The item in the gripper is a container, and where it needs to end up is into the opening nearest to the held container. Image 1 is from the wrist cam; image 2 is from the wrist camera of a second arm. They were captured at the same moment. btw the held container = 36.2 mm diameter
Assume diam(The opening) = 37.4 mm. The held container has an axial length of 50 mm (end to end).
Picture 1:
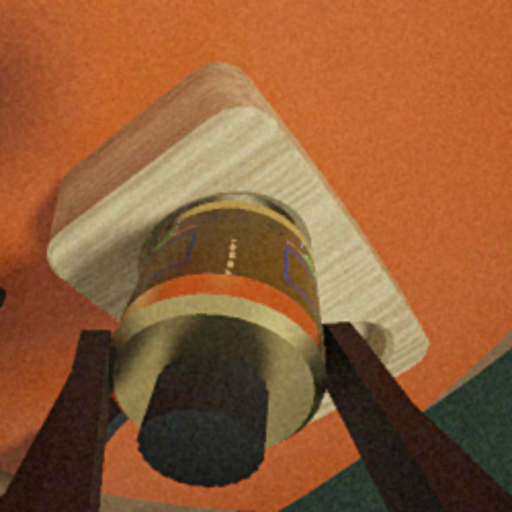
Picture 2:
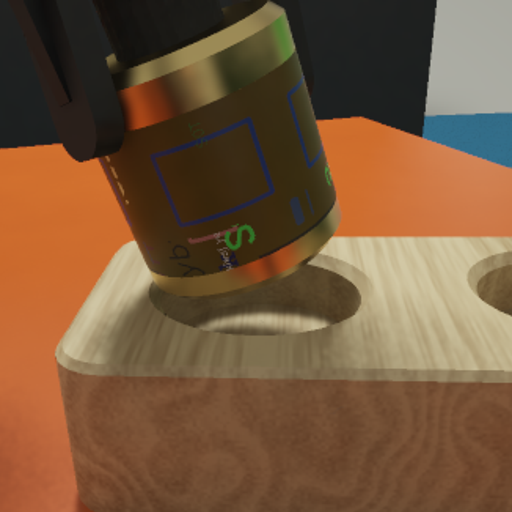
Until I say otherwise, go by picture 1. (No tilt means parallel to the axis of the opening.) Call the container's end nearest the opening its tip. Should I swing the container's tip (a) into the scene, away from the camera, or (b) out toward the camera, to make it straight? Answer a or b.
b
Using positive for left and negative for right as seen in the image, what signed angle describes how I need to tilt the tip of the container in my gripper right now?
12°
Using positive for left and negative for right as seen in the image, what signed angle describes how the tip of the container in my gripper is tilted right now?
-12°
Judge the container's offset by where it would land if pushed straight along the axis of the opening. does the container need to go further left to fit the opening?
yes
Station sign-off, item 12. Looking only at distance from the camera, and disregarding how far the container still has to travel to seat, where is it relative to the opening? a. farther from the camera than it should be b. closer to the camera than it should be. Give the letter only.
b
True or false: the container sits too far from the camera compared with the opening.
False
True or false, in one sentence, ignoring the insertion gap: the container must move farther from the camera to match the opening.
True, it must move farther from the camera.
